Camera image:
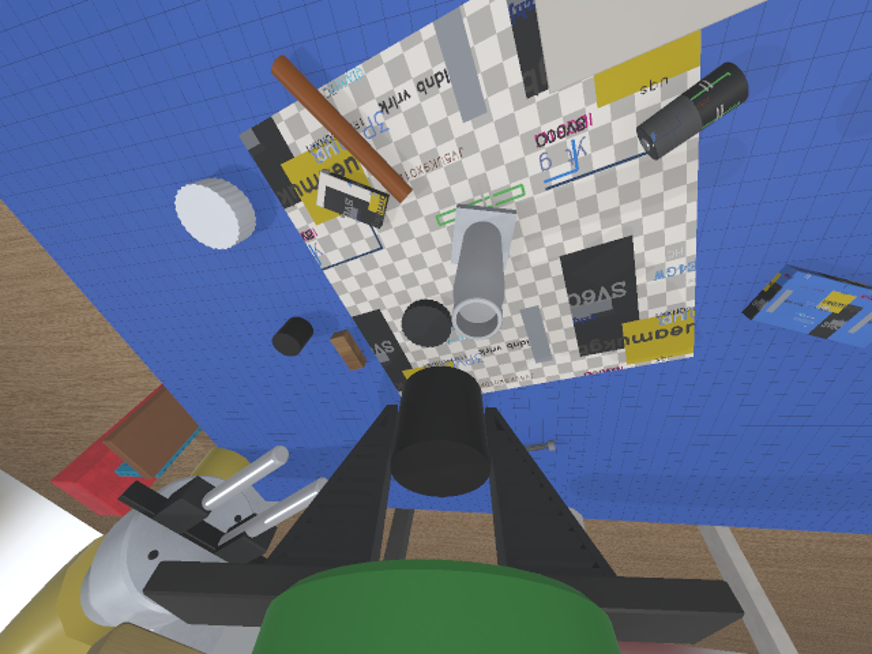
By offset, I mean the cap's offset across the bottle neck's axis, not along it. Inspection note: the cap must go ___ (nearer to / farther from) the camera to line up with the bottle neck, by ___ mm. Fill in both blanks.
Farther from, 1.7 mm
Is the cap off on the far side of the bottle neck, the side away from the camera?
No
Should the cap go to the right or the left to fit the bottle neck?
It should go to the right.
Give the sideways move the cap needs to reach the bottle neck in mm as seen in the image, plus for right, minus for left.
+12.0 mm
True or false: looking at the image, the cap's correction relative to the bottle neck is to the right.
True
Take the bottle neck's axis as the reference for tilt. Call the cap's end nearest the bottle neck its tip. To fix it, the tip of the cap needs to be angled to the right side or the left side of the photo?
It needs to be angled to the right side.
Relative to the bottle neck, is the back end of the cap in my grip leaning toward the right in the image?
Yes
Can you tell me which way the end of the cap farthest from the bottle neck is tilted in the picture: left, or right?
Right
